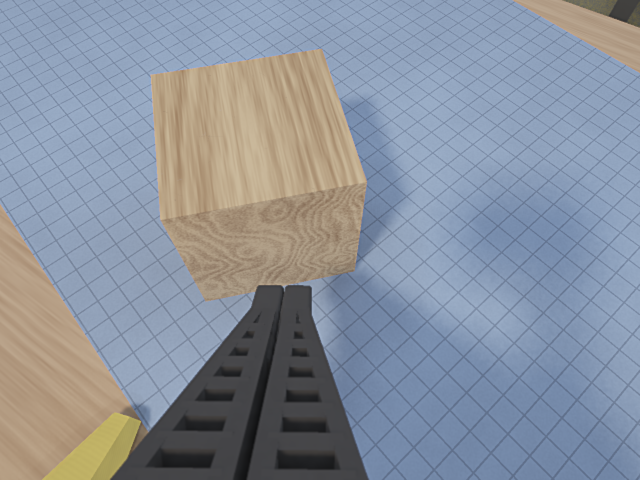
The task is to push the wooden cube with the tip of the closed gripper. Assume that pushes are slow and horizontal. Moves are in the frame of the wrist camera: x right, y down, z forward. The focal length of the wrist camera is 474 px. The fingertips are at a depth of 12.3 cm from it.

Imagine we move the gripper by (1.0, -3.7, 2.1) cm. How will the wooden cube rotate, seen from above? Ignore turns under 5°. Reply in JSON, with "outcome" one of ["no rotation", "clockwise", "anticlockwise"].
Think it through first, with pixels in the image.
The push goes from (284, 302) to (322, 170).
In the image, it goes mostly up.
The center of mass is at (261, 181). Projected to the push's height, it's at (254, 145).
The push's line passes right of the center of mass.
Pushing up, right of the center of mass, turns it counterclockwise.
Answer: {"outcome": "anticlockwise"}

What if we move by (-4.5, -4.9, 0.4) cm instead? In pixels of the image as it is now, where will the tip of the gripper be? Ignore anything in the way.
(116, 115)

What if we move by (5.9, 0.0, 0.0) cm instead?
(513, 302)

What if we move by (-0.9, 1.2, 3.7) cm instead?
(266, 324)
